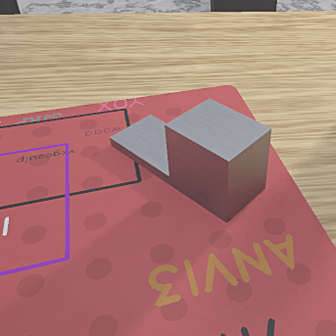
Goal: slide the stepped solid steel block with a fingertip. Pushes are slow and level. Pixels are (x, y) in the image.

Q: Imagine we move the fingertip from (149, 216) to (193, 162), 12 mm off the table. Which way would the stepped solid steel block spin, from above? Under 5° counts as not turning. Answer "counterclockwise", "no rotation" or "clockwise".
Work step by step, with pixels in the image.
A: In the image, it goes mostly up.
The center of mass is at (206, 156). Projected to the push's height, it's at (207, 170).
The push's line passes left of the center of mass.
Pushing up, left of the center of mass, turns it clockwise.
Answer: clockwise
